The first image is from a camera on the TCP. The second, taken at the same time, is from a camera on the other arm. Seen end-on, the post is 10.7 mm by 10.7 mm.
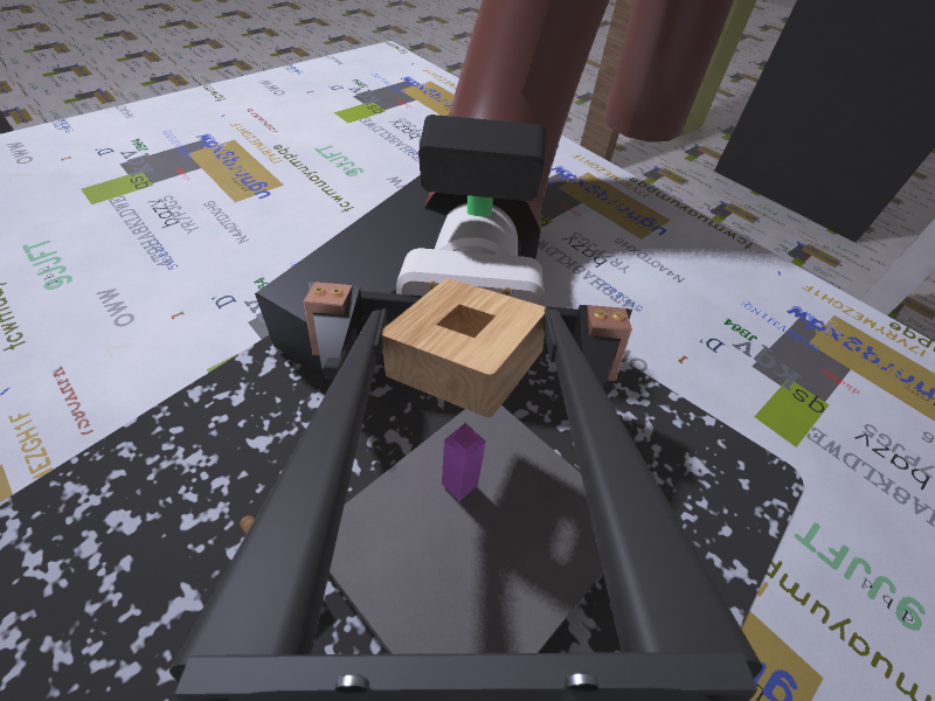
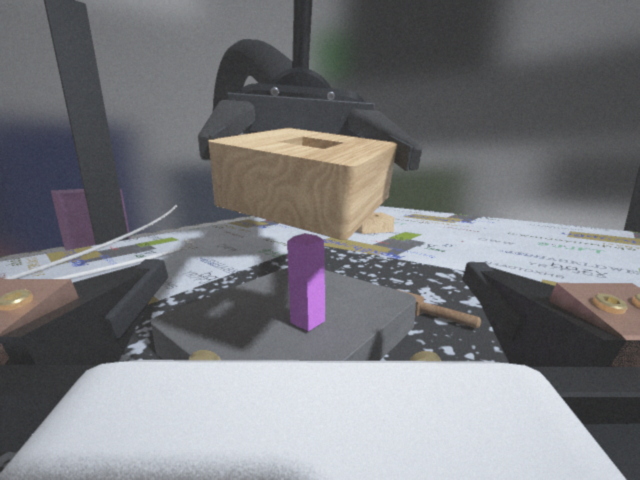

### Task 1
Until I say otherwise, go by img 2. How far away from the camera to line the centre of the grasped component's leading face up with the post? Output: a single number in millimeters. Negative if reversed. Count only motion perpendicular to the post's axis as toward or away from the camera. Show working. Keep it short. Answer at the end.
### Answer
Img 2: bottom at (309, 200), post at (305, 235)
Img 1: bottom at (466, 362), post at (465, 437)
Let g be the gap along the axis, d the offset away from img 2's camera, and s the offset to the right in img 2
s ≈ 1.7 mm
In img 2 it looks 11.4 mm out along the axis: 0.97 g + 0.24 d = 11.4
In img 1 it looks 26.6 mm out along the axis: 0.5 g - 0.87 d - 0.05 s = 26.6
Solving: g = 16.9 mm, d = -20.9 mm
Answer: 20.9
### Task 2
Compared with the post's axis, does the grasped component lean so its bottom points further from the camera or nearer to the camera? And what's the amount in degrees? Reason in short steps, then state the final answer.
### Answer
If it were straight, the grasped component would be seen about 83° from end-on
It's seen about 70° from end-on
Its tail end leans 83 - 70 = 13° nearer to the camera, so its bottom points further from the camera
Answer: 13° further
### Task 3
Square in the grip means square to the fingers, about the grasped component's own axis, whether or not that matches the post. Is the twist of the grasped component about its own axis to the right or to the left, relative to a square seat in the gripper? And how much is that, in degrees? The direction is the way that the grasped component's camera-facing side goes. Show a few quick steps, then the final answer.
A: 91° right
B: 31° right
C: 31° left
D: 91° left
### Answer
Across its bottom, its midline runs from (255, 187) to (371, 214)
Square in the fingers, that would run from (242, 197) to (372, 202)
So it's rolled about 31° to the left
Answer: C
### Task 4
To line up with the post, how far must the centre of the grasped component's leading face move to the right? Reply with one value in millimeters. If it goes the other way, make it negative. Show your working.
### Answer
Bottom at (309, 200), post at (305, 235)
Gap along the axis ≈ 16.9 mm
Pushed straight on, it lands at (310, 250)
Its miss has a component of 4.6 px to the right
Scale that way ≈ 2.7 px/mm
Offset = 4.6 / 2.7 = 1.7 mm
Answer: -1.7
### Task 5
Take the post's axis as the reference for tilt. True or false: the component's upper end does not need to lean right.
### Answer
true
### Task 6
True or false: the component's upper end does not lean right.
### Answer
false
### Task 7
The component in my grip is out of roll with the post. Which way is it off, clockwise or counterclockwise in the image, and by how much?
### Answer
Counterclockwise, by 15°.
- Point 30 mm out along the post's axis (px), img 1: (471, 389)
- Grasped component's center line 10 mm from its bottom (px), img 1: (466, 339)
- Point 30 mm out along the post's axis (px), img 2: (303, 158)
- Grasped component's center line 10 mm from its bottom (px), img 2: (310, 169)
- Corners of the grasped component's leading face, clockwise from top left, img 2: (211, 205), (287, 175), (389, 196), (346, 242)
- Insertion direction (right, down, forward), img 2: [0.02, 0.97, 0.25]
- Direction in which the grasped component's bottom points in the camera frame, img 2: [-0.07, 0.89, 0.45]
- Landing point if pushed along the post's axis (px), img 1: (463, 389)
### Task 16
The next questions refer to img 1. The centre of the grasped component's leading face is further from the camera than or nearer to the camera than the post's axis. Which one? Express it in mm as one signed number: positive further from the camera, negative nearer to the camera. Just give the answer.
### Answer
21.0
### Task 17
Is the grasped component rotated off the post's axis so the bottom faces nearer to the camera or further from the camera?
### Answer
Nearer
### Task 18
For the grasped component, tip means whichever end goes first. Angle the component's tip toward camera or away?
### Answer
away
